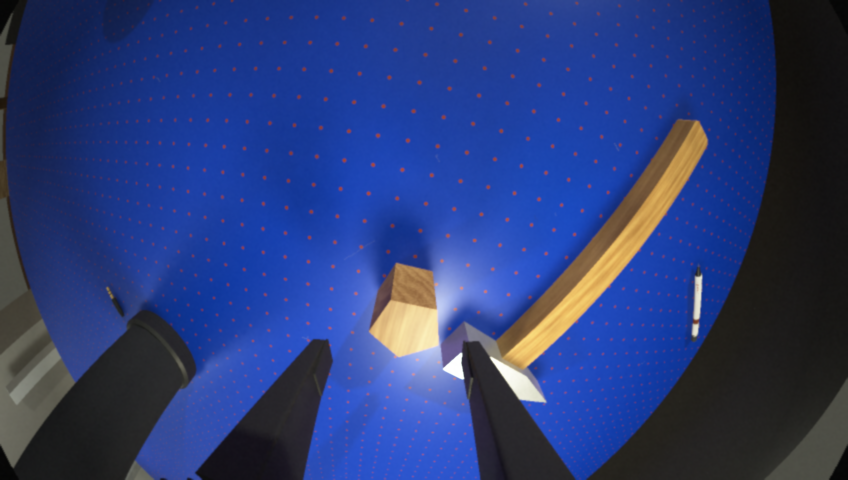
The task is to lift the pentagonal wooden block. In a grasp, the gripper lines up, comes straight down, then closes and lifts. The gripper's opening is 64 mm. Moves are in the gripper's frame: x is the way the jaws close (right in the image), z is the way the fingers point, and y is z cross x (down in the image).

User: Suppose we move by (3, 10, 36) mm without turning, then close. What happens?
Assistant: It's held firmly, and lifts cleanly.

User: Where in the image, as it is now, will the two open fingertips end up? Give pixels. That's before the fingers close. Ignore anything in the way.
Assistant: (351, 323) and (456, 324)
